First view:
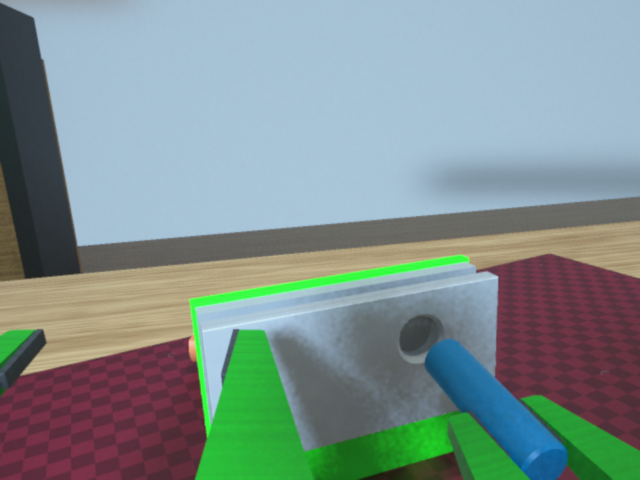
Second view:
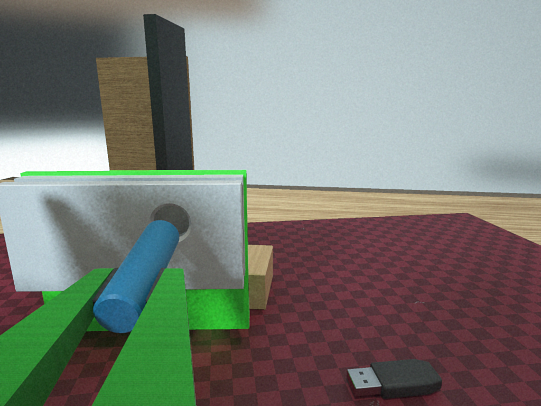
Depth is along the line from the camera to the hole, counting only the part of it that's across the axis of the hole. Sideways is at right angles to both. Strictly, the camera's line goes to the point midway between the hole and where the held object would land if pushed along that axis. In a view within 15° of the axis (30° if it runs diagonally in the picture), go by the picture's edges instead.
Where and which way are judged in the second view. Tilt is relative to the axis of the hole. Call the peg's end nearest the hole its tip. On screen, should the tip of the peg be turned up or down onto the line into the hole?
down
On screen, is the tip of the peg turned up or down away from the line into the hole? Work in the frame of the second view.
up
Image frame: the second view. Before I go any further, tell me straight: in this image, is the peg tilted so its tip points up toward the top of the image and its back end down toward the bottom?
Yes
